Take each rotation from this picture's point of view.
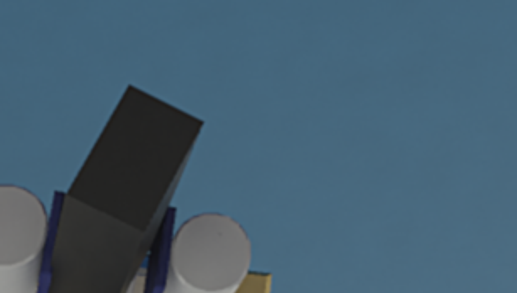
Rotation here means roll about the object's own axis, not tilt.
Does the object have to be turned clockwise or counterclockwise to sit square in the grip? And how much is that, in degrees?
counterclockwise, 19.4°
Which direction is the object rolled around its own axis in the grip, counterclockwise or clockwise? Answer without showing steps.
clockwise
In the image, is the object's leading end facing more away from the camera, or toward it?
toward
